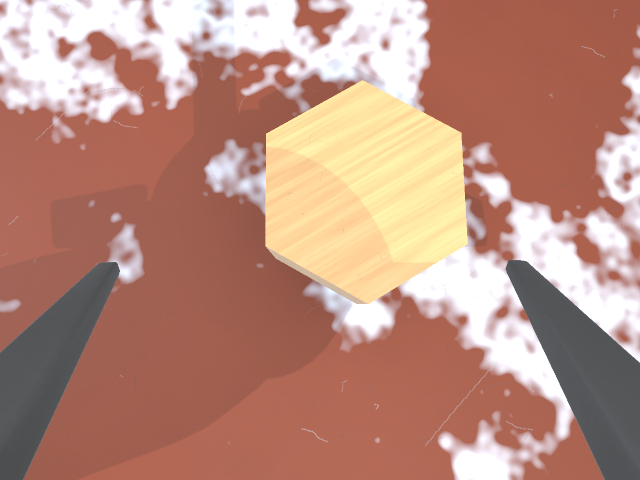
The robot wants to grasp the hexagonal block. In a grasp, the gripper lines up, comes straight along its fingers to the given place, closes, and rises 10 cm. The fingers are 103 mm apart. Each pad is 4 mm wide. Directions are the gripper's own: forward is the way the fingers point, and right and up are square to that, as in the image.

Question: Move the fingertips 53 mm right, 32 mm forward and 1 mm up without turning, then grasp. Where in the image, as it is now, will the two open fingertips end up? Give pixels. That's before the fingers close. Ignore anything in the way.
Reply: (316, 199) and (634, 198)

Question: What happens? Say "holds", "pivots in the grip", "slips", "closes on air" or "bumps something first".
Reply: bumps something first

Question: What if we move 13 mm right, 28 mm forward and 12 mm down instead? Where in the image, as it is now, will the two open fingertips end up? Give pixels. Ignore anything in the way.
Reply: (197, 238) and (508, 237)

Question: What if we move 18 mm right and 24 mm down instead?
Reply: (202, 327) and (548, 325)
